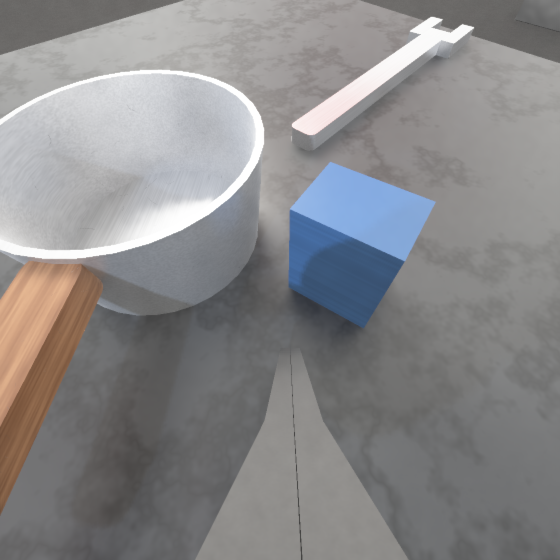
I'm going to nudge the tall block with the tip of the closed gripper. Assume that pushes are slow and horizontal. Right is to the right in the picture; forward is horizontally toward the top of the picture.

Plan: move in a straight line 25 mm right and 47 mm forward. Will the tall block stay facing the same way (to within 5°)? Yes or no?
No
